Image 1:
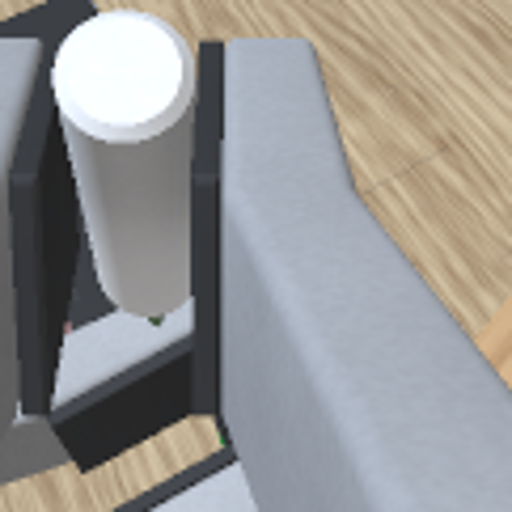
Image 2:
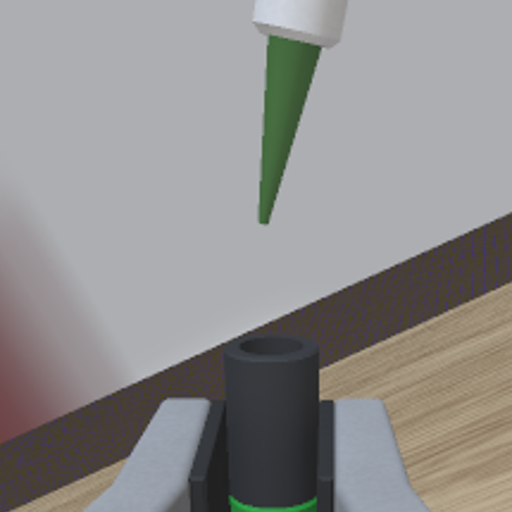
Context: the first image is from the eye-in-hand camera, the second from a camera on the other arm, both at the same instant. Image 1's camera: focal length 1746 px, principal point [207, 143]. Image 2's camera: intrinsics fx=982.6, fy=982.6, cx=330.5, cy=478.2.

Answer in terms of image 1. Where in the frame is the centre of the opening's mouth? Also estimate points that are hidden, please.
[248, 345]
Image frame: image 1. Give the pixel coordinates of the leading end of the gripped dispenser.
[156, 321]
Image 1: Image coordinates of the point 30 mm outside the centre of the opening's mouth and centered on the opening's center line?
[222, 238]
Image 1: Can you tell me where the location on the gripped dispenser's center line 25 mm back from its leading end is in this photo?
[148, 260]
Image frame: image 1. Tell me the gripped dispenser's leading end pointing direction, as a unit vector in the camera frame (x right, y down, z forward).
[0.01, 0.34, 0.94]
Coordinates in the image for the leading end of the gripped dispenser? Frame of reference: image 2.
[263, 223]
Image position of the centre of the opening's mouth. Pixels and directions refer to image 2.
[271, 345]
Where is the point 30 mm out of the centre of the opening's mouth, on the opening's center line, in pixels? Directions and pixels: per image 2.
[265, 125]
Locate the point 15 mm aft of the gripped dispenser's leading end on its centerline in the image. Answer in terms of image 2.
[284, 99]
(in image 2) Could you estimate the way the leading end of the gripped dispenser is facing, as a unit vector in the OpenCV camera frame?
[-0.20, 0.90, 0.38]
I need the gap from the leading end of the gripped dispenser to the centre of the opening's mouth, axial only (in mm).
18.9
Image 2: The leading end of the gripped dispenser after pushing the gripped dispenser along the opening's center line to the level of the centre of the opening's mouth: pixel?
[266, 366]
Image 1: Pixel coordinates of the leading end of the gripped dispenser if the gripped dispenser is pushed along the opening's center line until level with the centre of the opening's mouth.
[178, 383]
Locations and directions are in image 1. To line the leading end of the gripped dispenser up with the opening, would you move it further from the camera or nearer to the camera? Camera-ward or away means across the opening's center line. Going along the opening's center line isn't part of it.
Further
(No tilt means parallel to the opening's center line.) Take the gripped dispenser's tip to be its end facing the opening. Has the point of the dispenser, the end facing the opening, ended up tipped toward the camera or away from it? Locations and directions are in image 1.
Away from it
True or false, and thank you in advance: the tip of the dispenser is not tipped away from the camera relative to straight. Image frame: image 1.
False
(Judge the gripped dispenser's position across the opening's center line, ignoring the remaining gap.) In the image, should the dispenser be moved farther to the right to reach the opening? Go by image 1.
Yes
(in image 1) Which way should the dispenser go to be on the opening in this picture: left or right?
right
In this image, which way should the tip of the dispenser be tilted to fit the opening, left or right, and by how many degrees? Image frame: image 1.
Right, 3 degrees
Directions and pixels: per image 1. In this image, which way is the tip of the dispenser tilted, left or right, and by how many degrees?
Left, 3 degrees
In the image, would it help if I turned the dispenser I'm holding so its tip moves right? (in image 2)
Yes
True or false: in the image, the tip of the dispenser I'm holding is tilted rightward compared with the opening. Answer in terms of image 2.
False
